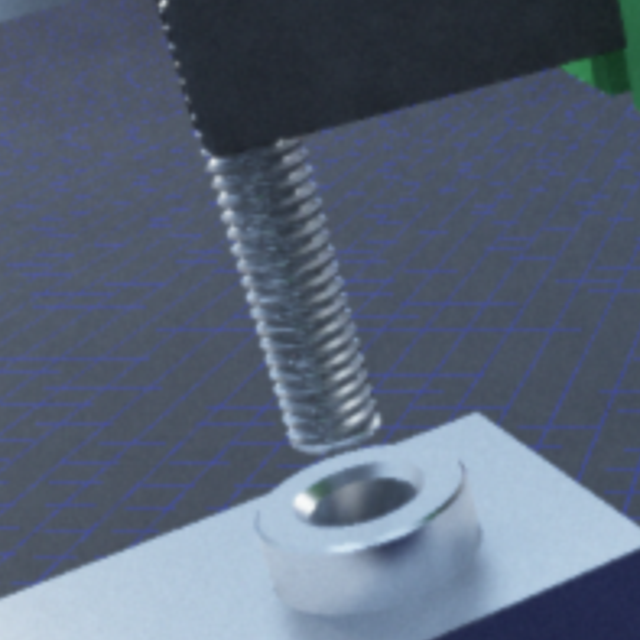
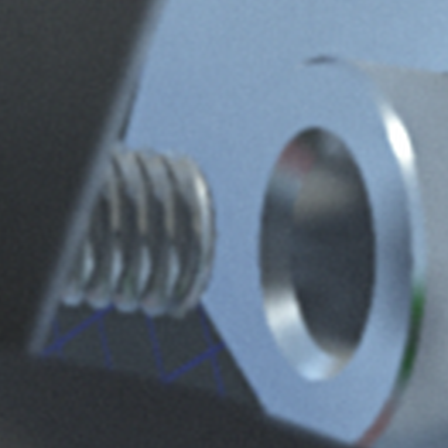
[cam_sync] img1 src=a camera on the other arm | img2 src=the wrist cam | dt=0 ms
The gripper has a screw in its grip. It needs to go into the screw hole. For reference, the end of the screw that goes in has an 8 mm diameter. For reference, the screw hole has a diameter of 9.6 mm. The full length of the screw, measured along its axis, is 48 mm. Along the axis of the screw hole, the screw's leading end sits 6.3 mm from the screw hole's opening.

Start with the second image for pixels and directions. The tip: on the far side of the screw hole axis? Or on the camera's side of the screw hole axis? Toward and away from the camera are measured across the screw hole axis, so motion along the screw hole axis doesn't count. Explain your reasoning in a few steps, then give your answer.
The second image: tip at (183, 234), screw hole at (314, 250)
The first image: tip at (336, 433), screw hole at (359, 493)
Let g be the gap along the axis, d the offset away from the second image's camera, and s the offset downward in the second image
s ≈ 0.1 mm
In the second image it looks 6.0 mm out along the axis: 0.89 g + 0.46 d = 6.0
In the first image it looks 5.4 mm out along the axis: 0.9 g - 0.29 d - 0.31 s = 5.4
Solving: g = 6.3 mm, d = 0.8 mm
Final answer: Far side
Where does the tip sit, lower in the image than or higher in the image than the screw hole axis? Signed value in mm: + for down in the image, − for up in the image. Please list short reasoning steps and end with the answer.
Tip at (183, 234), screw hole at (314, 250)
Gap along the axis ≈ 6.3 mm
Pushed straight in, it lands at (306, 251)
Its miss has a component of 1.9 px down in the image
Scale that way ≈ 21.32 px/mm
Offset = 1.9 / 21.32 = 0.1 mm
Final answer: 0.1
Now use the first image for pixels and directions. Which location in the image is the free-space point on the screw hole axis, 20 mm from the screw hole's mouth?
(298, 279)
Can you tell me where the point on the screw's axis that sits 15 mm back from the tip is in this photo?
(288, 267)
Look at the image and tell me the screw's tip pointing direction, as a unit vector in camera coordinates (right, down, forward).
[0.19, 0.88, 0.44]
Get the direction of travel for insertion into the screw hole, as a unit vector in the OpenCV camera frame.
[0.19, 0.88, 0.44]
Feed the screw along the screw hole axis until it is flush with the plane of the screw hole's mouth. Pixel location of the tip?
(354, 497)
